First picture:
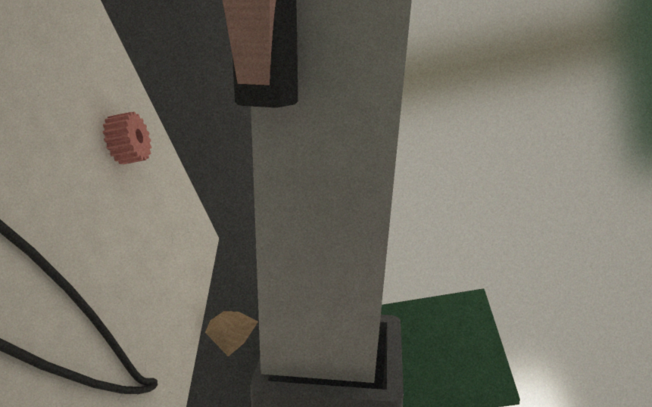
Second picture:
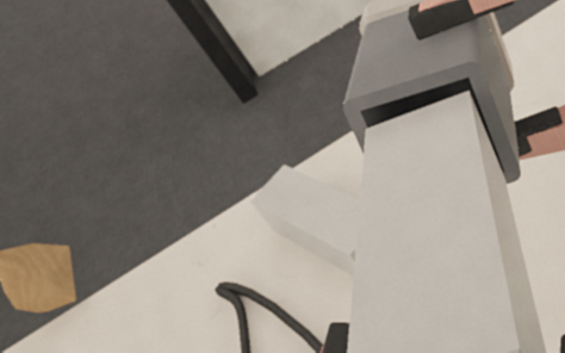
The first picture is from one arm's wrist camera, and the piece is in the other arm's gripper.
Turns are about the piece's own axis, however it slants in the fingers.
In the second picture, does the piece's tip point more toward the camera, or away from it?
away
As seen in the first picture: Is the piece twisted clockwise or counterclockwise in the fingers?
counterclockwise
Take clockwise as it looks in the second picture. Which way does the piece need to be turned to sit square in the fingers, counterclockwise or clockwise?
clockwise
